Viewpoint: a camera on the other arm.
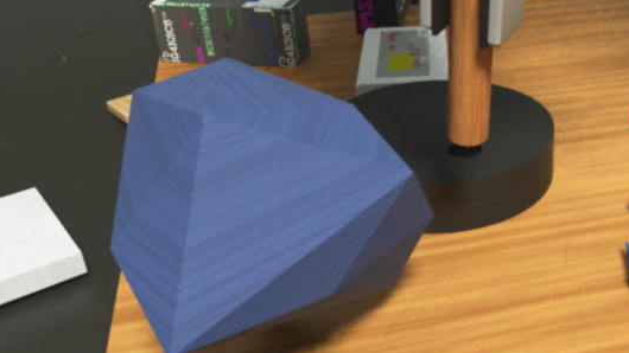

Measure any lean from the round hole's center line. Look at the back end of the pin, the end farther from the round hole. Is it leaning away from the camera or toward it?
Toward it

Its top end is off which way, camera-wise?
Toward the camera.

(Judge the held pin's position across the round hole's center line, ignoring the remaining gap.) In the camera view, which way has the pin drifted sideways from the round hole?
To the right

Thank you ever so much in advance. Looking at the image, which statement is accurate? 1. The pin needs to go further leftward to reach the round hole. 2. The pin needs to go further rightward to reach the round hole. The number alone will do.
1

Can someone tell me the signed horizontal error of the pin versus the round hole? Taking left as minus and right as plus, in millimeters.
+0.9 mm

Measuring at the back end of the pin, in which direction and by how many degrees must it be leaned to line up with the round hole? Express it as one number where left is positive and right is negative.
+3°

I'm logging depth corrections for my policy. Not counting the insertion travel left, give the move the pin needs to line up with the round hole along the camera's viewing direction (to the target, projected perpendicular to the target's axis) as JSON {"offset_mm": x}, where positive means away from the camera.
{"offset_mm": 40.0}

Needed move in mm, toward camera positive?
-40.0 mm

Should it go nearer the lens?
No
